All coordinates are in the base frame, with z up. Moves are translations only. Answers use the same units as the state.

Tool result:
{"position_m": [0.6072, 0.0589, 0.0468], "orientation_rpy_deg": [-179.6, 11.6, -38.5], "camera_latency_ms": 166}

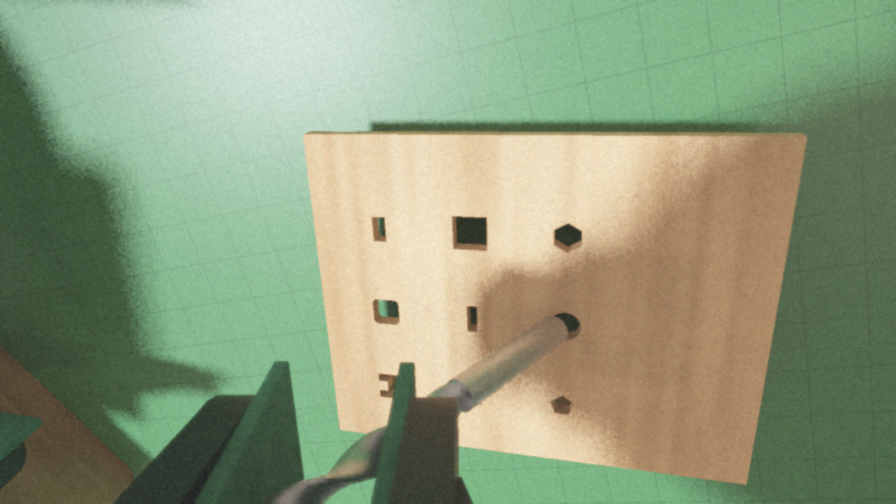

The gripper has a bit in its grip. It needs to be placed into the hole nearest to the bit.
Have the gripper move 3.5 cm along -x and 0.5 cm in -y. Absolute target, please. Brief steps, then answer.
Now at [0.6072, 0.0589, 0.0468]
Move by [-0.0350, -0.0050, 0.0000]
x: 0.6072 - 0.0350 = 0.5722
y: 0.0589 - 0.0050 = 0.0539
z: 0.0468 + 0.0000 = 0.0468
Answer: [0.5722, 0.0539, 0.0468]
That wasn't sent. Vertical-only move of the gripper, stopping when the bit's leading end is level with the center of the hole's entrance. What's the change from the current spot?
[0.0000, 0.0000, -0.0010]
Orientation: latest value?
[-179.6, 11.6, -38.5]
